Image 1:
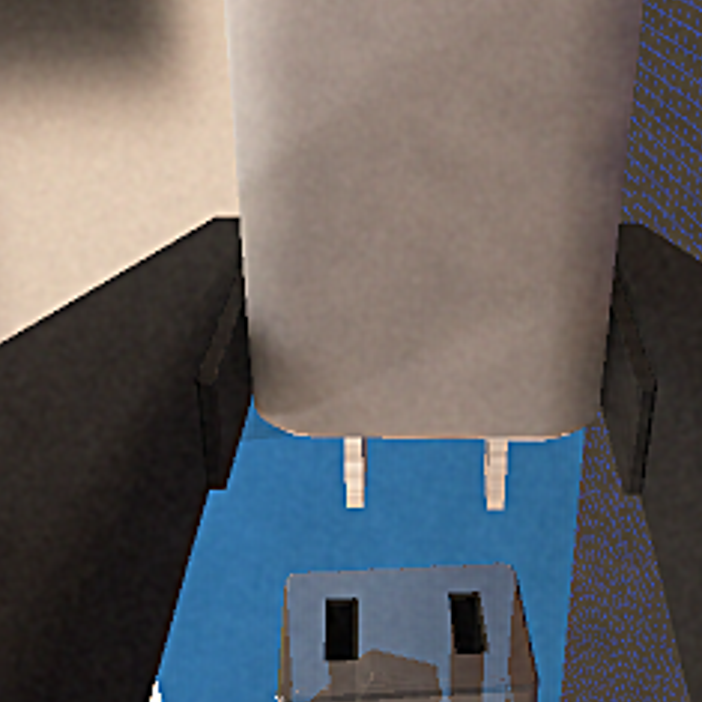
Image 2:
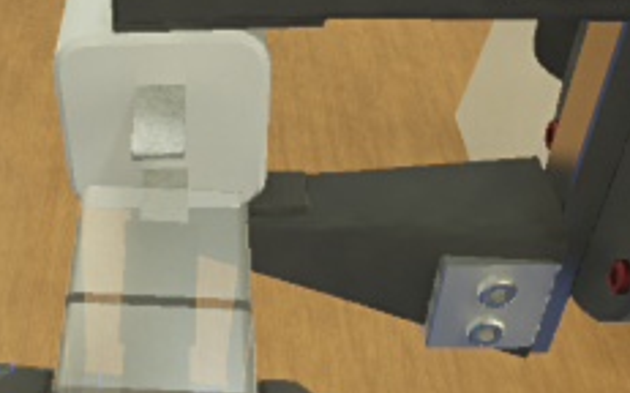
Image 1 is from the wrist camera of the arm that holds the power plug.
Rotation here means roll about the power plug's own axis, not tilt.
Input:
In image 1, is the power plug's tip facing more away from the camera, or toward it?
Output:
away
